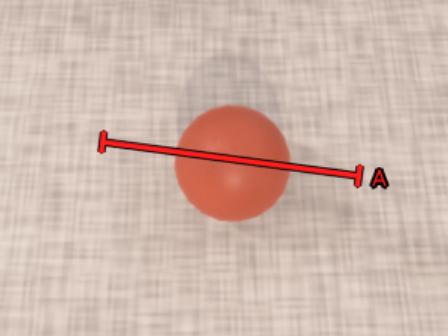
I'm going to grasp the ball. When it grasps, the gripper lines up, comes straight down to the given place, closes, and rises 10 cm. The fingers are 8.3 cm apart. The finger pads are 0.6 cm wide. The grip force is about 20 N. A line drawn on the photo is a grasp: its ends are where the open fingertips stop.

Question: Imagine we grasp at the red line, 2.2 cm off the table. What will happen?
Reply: It's held firmly, and lifts cleanly.
